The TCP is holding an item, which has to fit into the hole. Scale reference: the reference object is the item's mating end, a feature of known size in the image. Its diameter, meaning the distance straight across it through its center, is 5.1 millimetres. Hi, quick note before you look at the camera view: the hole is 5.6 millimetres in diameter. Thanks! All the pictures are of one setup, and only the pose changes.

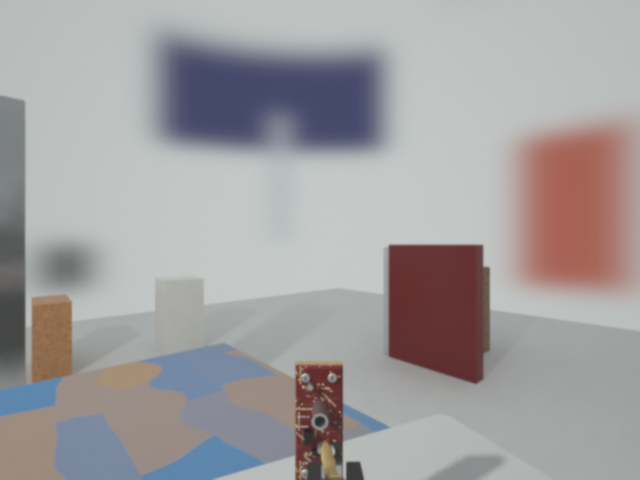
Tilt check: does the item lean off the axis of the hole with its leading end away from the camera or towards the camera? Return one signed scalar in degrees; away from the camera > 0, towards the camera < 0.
4.8

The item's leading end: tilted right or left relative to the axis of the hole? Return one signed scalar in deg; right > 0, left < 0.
-4.7

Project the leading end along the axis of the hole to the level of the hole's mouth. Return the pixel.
(324, 423)

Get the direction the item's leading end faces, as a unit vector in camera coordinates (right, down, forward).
[-0.08, 0.09, 0.99]

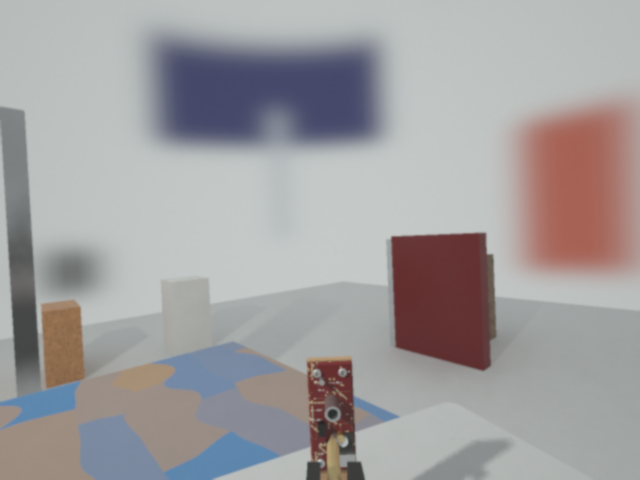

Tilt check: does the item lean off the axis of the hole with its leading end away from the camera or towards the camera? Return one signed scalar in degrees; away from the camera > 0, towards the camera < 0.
0.0

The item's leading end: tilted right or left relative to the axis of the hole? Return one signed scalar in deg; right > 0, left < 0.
0.0

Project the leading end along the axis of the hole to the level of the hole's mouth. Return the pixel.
(330, 407)

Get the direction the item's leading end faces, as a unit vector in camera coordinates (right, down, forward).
[0.01, -0.02, 1.00]

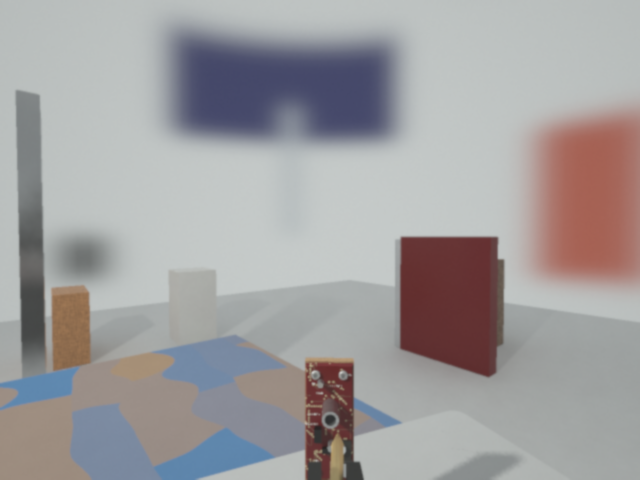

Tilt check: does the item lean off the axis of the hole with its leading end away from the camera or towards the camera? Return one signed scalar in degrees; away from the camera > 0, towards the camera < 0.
-1.8

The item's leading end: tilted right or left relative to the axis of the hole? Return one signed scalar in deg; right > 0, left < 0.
2.6

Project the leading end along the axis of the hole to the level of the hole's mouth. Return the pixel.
(337, 420)

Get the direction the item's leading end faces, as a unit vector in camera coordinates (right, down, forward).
[0.08, -0.06, 1.00]

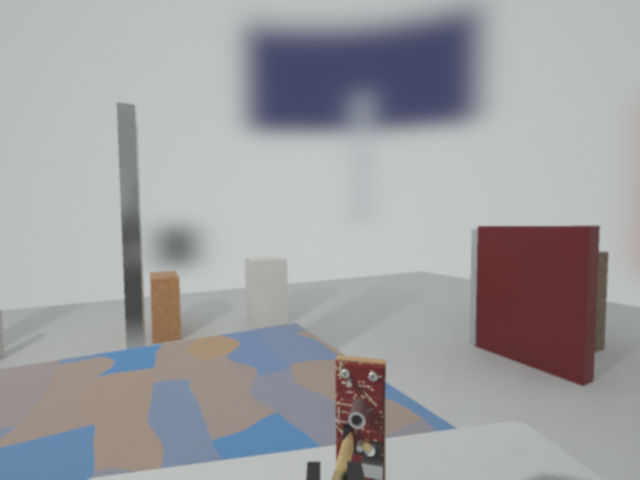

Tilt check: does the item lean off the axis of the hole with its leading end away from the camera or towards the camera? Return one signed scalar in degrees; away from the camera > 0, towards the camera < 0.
-2.3

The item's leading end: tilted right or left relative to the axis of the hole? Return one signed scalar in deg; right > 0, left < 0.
0.6

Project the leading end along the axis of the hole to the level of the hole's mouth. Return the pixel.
(354, 418)

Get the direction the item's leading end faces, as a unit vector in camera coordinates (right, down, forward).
[0.26, -0.09, 0.96]

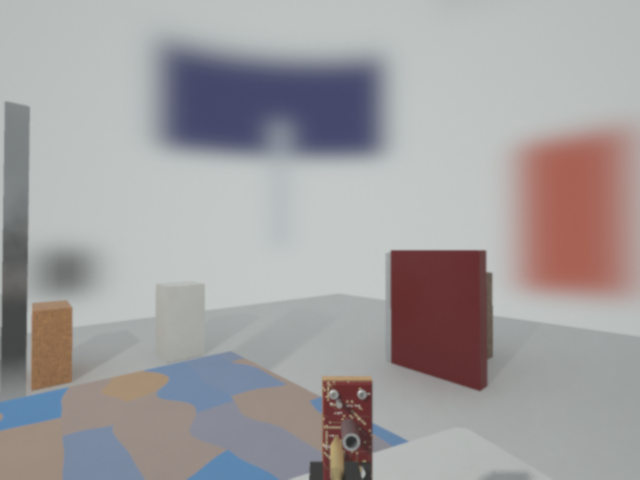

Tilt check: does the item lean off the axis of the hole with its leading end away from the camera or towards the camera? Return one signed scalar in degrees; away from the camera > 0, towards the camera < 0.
-1.7

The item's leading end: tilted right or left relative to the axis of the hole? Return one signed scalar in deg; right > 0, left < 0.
2.2

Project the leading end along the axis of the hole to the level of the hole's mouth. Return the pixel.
(335, 428)

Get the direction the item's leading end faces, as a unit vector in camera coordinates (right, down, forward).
[0.03, -0.02, 1.00]
